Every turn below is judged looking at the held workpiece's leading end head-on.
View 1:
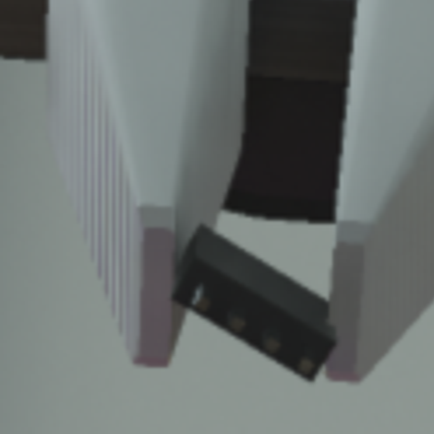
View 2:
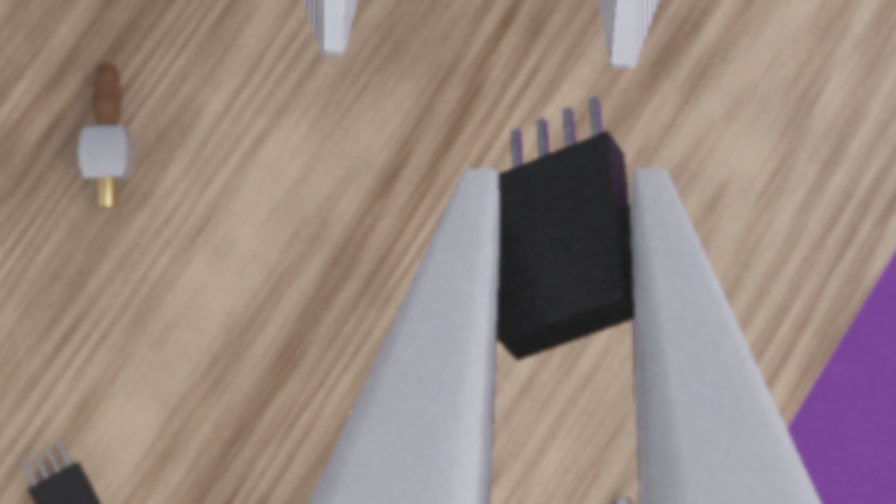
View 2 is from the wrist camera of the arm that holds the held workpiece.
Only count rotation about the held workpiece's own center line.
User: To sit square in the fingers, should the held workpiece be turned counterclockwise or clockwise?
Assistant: counterclockwise
